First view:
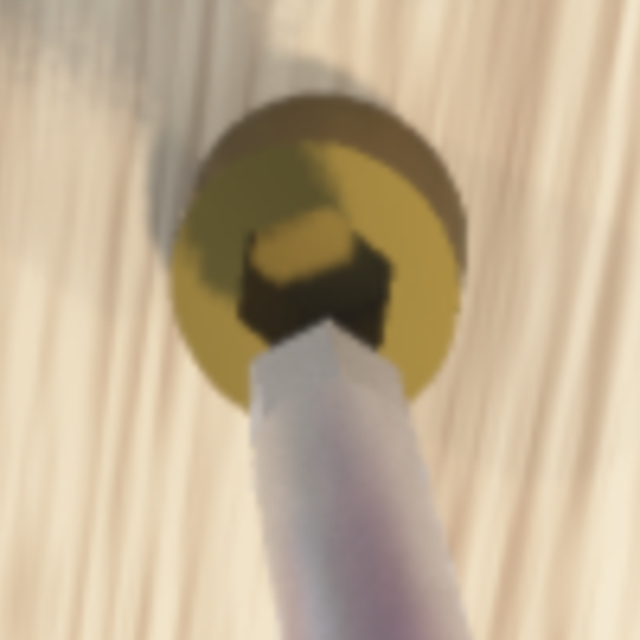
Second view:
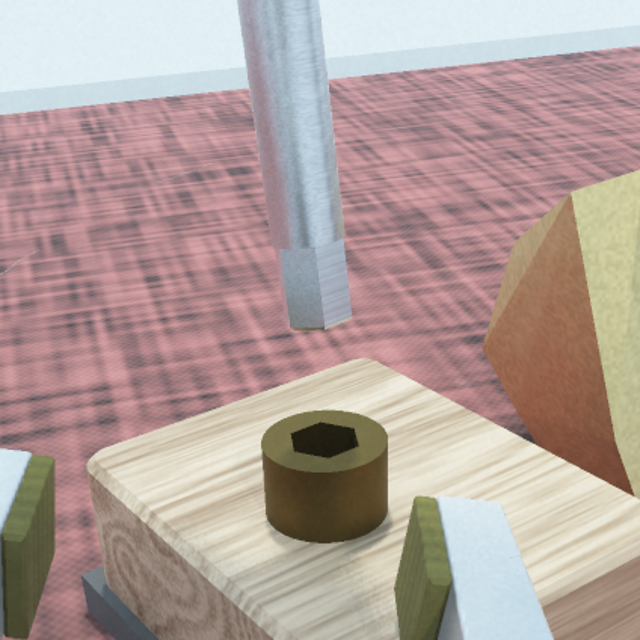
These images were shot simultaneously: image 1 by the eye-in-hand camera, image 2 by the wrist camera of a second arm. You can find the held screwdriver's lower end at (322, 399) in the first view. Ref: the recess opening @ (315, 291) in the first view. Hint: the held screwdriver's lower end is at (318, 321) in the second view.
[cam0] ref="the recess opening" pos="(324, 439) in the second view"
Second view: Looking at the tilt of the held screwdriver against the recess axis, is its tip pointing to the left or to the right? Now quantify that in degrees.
5.2 degrees right
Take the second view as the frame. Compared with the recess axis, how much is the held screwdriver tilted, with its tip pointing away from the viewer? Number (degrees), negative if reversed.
-6.6
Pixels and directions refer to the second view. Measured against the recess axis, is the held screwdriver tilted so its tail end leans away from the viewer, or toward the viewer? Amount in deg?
6.6 degrees away
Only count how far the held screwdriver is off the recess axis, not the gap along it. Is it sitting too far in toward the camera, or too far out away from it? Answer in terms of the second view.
Too far out away from it
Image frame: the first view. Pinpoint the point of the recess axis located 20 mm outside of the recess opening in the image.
(287, 406)
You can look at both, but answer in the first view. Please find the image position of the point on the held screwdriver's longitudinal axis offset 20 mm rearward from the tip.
(353, 538)
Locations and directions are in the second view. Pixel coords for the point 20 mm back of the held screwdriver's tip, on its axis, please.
(296, 150)
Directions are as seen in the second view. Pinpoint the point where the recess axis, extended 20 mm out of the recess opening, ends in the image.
(319, 291)
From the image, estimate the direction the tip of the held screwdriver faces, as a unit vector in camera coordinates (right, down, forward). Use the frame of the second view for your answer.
[0.14, 0.88, 0.46]
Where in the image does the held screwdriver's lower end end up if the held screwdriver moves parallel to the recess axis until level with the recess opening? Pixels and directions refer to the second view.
(322, 432)
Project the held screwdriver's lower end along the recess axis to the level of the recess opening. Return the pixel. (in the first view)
(341, 312)
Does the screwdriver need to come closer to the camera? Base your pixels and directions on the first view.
Yes.
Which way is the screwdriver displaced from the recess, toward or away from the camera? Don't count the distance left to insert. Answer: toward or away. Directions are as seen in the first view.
away
